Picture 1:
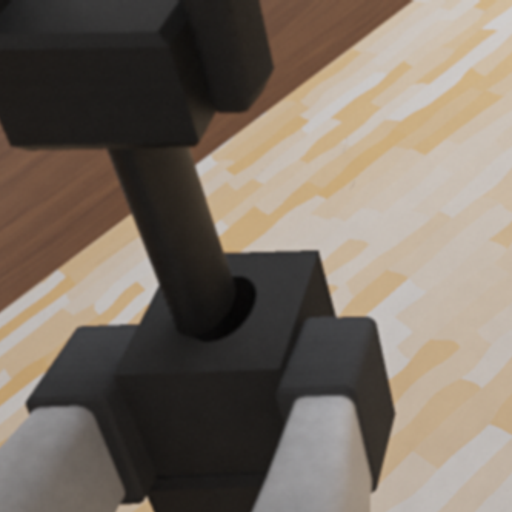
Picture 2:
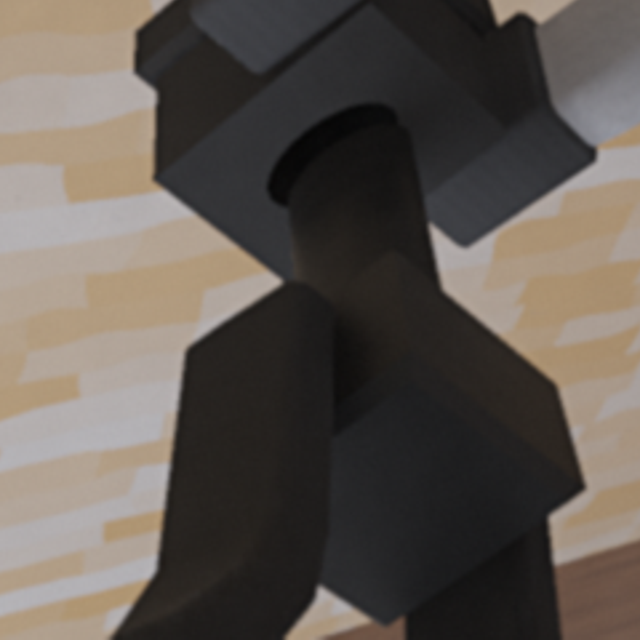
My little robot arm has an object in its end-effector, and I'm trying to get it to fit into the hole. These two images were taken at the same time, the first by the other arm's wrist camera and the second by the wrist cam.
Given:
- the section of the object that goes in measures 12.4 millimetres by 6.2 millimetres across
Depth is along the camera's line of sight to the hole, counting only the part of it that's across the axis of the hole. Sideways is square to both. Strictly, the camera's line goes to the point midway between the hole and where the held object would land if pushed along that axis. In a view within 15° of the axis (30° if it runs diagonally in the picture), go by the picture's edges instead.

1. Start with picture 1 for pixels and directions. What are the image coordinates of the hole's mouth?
[223, 307]
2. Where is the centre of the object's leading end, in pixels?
[206, 307]
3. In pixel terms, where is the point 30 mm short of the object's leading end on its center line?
[116, 55]
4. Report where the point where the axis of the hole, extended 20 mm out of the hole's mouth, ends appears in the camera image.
[168, 149]
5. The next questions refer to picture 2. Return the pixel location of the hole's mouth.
[332, 156]
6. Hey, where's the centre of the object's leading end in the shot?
[348, 169]
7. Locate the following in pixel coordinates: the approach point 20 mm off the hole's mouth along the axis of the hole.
[355, 324]
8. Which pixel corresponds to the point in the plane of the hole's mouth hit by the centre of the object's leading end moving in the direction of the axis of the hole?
[348, 168]
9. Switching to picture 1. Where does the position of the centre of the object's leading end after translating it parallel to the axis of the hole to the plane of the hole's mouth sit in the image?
[206, 309]
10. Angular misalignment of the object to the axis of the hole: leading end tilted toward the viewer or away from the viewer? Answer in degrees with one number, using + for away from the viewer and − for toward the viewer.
-0.1
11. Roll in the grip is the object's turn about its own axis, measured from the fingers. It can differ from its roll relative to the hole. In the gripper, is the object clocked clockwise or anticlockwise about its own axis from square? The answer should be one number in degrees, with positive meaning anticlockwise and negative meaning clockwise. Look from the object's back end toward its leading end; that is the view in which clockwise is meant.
0.0
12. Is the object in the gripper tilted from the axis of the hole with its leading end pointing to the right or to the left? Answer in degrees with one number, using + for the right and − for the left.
0.0
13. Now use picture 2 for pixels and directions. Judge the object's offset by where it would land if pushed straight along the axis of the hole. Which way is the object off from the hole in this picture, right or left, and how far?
Right, 1.2 mm
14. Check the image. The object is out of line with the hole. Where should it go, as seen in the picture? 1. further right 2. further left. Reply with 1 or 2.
2
